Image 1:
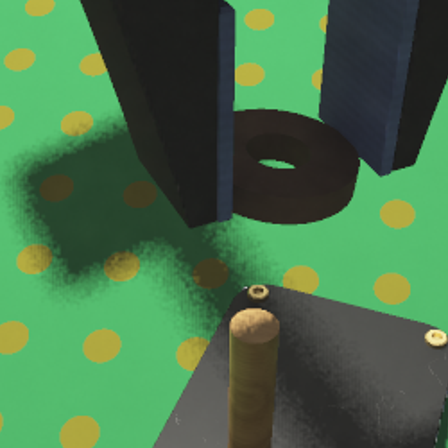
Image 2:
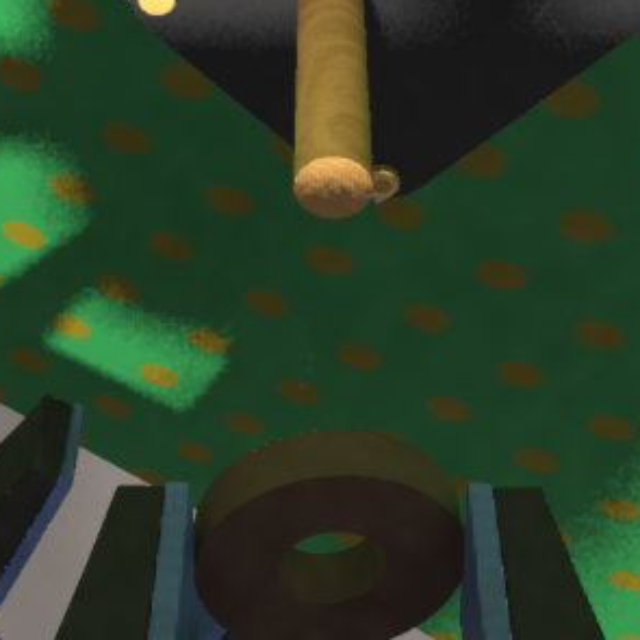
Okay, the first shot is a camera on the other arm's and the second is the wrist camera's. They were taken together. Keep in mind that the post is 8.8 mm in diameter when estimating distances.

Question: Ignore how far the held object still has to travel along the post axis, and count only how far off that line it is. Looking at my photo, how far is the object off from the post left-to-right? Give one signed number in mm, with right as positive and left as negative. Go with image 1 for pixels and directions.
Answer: +2.0 mm
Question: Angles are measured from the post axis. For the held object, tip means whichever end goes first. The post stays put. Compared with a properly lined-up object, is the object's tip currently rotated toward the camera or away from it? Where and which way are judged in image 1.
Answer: The tip is rotated 2° toward the camera.
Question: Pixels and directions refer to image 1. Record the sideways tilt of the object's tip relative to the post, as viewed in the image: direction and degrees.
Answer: Left, 5°
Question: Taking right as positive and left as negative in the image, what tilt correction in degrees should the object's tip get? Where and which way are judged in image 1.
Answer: 5°
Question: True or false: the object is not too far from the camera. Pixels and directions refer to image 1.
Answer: True
